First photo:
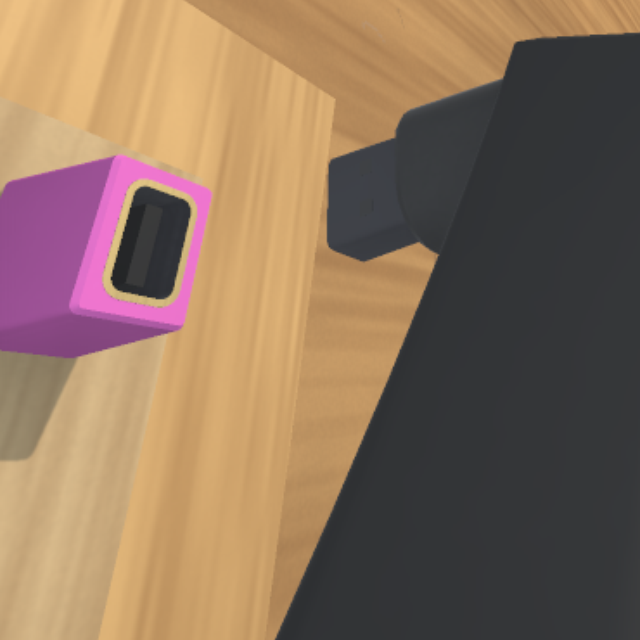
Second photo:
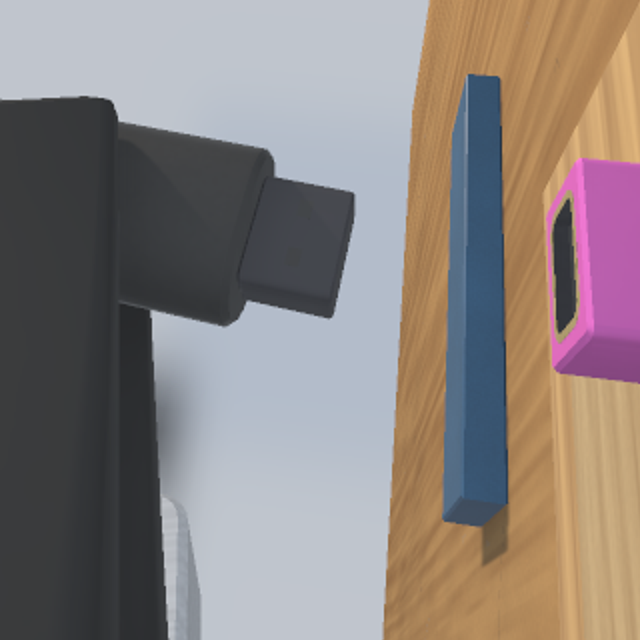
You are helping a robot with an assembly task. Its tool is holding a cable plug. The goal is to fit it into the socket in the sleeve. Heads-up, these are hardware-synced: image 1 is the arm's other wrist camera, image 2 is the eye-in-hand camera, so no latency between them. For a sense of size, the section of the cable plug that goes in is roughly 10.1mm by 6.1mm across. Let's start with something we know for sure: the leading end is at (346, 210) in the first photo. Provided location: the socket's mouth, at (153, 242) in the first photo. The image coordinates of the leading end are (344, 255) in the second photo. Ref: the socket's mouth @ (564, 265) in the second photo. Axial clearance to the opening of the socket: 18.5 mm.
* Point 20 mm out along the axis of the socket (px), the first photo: (360, 190)
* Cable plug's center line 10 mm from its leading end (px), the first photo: (446, 175)
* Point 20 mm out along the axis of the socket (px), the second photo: (328, 239)
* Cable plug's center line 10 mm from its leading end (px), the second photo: (232, 232)
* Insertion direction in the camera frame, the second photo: [0.99, 0.09, -0.12]
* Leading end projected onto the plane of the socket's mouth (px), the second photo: (566, 280)
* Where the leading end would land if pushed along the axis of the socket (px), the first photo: (154, 259)
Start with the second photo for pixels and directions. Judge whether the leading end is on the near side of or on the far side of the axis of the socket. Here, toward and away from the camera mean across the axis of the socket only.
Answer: Near side
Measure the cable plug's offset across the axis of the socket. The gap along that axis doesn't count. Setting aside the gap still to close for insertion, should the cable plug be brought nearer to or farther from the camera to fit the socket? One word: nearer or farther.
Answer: farther
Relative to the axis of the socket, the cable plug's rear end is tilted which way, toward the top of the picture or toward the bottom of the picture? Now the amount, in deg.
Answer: 5° up
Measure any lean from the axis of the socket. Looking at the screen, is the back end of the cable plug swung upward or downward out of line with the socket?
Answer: upward
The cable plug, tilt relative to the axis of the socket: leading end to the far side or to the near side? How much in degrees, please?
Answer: 3° to the near side
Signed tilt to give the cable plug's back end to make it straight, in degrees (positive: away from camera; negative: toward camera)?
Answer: -3°
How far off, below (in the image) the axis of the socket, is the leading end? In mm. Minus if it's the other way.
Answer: 1.2
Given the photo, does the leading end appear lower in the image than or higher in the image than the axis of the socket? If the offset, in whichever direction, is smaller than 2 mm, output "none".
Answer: none
